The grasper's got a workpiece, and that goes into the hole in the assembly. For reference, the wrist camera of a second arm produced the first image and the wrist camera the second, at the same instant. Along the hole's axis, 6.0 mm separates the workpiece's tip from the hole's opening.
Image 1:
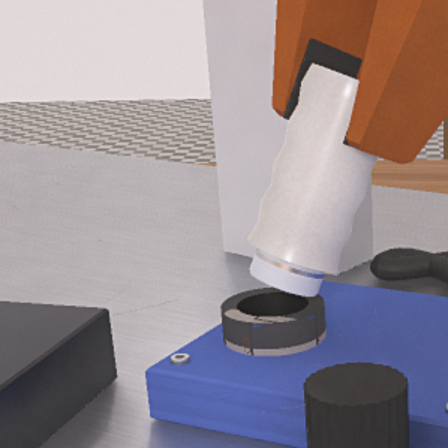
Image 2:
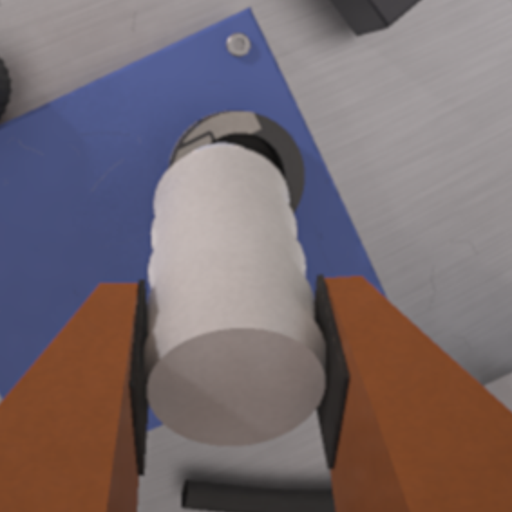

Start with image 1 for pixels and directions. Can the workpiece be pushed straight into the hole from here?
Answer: No. Swing the workpiece's rear end 23 degrees left and 8 degrees towards the camera, pivoting on its tip. Shift the workpiece 2.6 mm left and 3.6 mm away from the camera. Then guide it straight in.
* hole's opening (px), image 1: (272, 304)
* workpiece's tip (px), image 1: (282, 283)
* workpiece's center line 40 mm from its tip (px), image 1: (343, 112)
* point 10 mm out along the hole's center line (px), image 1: (269, 262)
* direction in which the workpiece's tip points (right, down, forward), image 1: [-0.35, 0.92, 0.20]
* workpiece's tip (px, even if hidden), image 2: (220, 184)
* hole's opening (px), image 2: (239, 178)
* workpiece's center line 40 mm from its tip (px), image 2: (233, 348)
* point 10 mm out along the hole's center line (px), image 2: (251, 185)
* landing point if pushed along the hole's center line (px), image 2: (214, 180)
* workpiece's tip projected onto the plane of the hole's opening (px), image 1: (284, 309)
